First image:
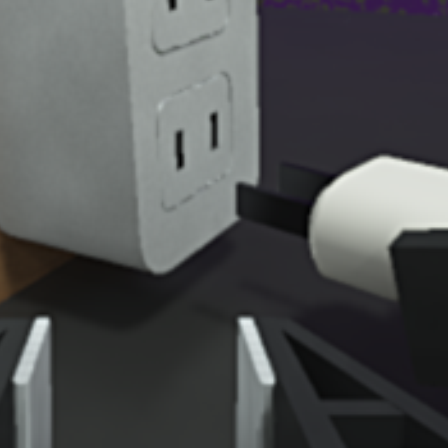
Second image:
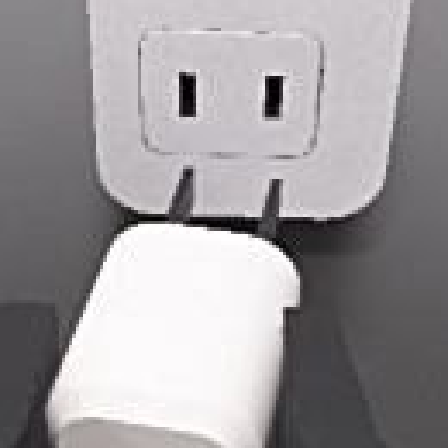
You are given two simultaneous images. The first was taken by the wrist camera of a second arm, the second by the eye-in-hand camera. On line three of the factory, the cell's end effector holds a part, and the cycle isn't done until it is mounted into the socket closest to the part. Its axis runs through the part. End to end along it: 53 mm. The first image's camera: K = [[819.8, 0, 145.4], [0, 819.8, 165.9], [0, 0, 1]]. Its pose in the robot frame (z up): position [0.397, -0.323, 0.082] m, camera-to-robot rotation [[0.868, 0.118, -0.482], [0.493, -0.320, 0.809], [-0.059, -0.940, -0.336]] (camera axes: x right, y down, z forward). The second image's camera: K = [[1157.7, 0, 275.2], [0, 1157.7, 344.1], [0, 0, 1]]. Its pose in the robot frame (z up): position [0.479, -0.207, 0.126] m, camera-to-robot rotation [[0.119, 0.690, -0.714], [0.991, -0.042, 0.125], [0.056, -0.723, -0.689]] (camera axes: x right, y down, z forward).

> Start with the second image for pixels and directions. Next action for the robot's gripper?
Tilt the part's tail end 11 degrees right, pivoting on its tip. Move the part 7.8 mm towards the camera. Then guide it straight in.
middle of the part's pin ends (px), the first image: (258, 188)
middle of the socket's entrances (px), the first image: (197, 140)
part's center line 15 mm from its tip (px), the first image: (327, 207)
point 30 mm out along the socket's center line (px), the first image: (349, 162)
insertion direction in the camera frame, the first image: [-0.82, -0.14, 0.55]
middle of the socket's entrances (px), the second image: (230, 96)
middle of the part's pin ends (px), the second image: (233, 189)
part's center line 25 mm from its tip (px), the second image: (197, 301)
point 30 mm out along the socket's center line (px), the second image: (231, 220)
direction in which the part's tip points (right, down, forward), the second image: [0.16, -0.68, 0.72]
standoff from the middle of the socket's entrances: 12.5 mm
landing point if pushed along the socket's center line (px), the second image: (232, 140)
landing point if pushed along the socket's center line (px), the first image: (200, 177)
